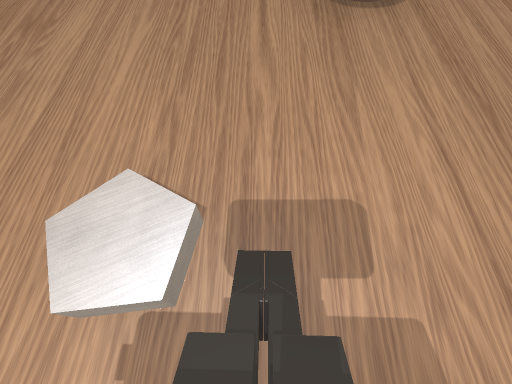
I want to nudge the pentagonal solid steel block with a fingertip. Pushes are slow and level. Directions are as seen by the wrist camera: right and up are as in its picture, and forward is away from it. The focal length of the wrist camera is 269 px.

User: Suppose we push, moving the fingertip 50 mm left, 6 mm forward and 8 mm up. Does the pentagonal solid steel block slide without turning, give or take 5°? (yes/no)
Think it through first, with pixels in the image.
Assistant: The push goes from (264, 268) to (163, 249).
In the image, it goes mostly left.
The center of mass is at (127, 242). Projected to the push's height, it's at (123, 239).
The push's line passes through the center of mass.
Pushing left, through the center of mass, slides it with almost no turn.
Answer: yes
